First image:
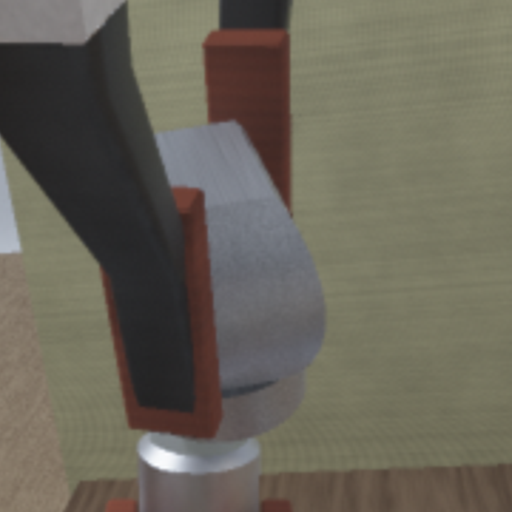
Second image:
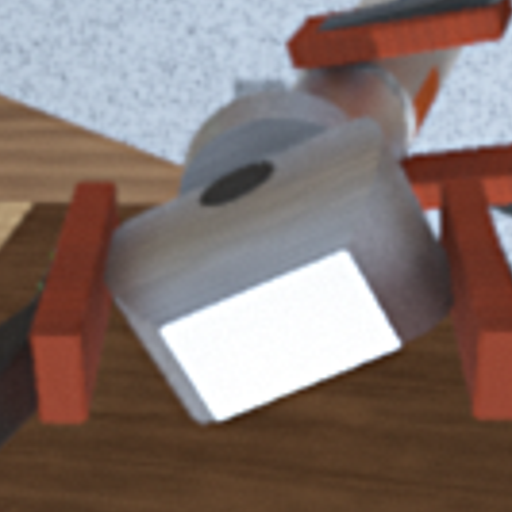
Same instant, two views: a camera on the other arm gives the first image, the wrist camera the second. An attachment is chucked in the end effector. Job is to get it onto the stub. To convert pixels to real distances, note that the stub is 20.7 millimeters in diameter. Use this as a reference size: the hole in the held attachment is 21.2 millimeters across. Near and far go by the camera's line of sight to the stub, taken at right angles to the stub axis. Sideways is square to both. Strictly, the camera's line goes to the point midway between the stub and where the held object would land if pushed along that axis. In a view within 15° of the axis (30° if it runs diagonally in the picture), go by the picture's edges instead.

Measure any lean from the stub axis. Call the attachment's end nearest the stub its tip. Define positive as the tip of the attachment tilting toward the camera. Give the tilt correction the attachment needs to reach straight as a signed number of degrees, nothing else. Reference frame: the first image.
19
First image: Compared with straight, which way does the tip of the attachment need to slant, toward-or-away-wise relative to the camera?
Toward the camera
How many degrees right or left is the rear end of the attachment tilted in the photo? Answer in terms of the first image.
4° left.
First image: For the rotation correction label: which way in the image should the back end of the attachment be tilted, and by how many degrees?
Right, 4°
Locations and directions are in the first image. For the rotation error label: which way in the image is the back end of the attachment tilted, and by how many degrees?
Left, 4°
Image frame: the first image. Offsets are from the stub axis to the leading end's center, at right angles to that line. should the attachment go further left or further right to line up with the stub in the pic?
further left
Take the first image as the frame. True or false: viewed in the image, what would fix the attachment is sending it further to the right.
False
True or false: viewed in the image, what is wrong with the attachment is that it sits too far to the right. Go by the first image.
True
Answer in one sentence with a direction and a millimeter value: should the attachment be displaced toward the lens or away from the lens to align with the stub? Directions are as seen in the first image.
It should be displaced 1.6 mm toward the lens.
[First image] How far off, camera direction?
1.6 mm too far from the camera.
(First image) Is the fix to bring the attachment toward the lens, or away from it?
Toward the lens, 1.6 mm.
